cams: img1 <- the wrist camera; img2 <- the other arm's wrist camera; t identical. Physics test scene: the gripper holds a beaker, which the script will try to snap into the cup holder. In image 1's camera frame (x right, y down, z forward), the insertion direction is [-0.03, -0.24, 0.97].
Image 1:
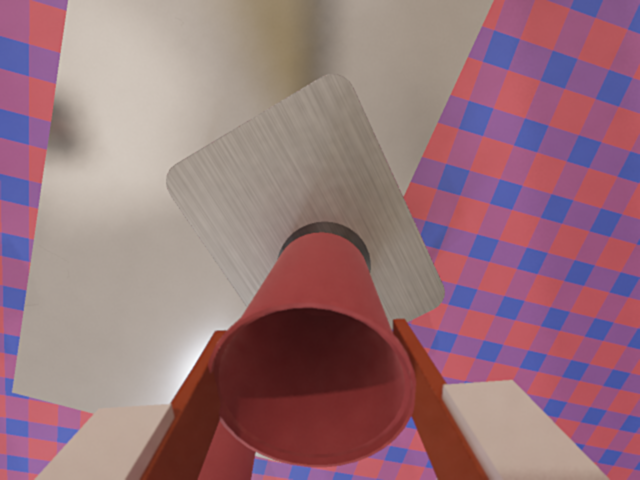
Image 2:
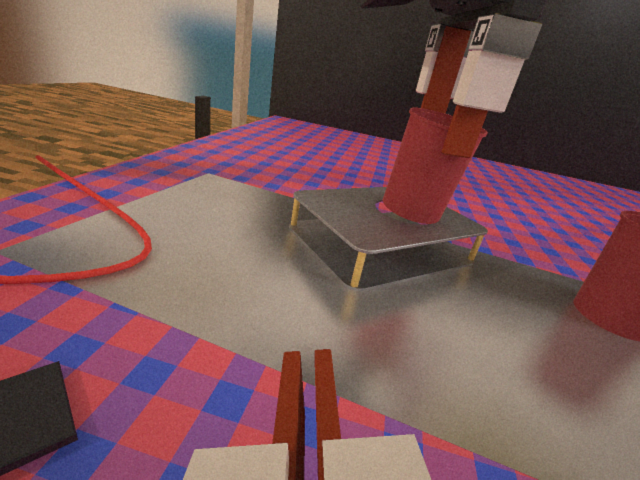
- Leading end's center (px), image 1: [321, 276]
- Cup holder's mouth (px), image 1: [324, 268]
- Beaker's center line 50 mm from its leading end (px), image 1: [314, 341]
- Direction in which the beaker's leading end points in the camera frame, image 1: [0.05, -0.30, 0.95]
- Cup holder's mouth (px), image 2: [405, 210]
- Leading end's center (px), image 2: [411, 208]
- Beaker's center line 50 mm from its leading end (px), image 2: [436, 148]
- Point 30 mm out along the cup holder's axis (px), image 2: [415, 175]
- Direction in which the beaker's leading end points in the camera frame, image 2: [-0.23, 0.82, 0.52]
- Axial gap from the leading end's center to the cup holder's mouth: 0.0036 m
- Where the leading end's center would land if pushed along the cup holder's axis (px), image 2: [409, 212]
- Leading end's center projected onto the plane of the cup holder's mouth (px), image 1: [321, 274]
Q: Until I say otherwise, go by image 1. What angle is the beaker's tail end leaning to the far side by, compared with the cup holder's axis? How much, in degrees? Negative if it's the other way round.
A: 3
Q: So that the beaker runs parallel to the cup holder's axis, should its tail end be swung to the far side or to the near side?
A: Near side
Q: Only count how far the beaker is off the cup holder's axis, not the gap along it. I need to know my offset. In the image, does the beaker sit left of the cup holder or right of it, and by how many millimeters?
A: Left of it, 1.9 mm
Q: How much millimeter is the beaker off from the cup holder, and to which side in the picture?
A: 1.9 mm to the left
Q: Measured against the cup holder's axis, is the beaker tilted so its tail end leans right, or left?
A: Left
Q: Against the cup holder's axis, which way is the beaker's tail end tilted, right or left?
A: Left
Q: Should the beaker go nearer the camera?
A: Yes
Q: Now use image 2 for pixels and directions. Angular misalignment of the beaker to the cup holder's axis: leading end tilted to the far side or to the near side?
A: Far side
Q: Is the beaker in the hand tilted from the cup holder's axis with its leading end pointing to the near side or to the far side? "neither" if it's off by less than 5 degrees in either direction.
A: neither
